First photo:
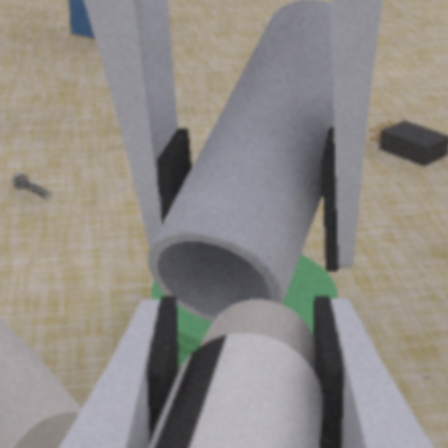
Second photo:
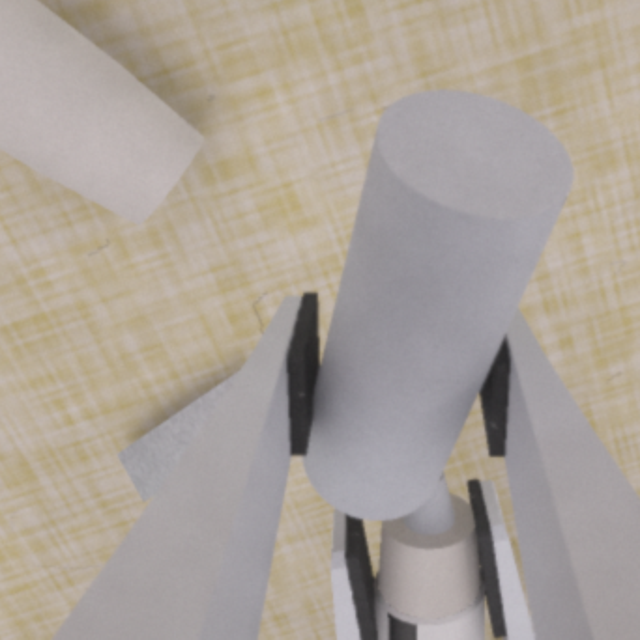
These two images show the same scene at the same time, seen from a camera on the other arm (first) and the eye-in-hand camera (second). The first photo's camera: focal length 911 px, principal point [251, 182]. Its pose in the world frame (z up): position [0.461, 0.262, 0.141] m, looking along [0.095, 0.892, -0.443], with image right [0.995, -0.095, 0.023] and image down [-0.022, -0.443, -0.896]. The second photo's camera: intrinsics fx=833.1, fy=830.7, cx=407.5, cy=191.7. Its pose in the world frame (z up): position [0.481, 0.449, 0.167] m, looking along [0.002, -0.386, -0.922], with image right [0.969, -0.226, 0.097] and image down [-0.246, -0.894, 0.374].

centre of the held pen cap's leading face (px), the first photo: [213, 282]
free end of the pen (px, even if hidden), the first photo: [267, 323]
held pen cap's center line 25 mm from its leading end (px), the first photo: [266, 163]
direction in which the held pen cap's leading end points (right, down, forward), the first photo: [-0.31, 0.69, -0.66]
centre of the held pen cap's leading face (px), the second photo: [371, 454]
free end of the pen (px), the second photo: [428, 474]
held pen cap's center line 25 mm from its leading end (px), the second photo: [409, 345]
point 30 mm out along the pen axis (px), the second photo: [427, 285]
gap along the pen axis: 6 mm
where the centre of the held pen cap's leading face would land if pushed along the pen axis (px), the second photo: [372, 488]
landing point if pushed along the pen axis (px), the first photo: [206, 300]

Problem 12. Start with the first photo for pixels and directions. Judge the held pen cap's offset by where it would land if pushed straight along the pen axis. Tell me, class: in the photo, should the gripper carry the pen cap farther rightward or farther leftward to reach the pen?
It should carry it farther rightward.

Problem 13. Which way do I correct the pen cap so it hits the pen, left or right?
right

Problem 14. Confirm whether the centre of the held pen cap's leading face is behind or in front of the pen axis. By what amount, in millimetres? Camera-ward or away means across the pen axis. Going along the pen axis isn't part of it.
0 mm

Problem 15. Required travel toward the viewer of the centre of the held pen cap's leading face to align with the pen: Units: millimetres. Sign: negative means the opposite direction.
0

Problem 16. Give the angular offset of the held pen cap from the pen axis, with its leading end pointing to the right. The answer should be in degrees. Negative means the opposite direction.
-4

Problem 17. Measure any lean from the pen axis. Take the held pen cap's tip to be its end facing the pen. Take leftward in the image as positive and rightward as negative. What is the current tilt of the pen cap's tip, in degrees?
4°

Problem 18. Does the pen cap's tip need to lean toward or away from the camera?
It needs to lean toward the camera.

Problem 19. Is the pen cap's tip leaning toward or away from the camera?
It's leaning away from the camera.
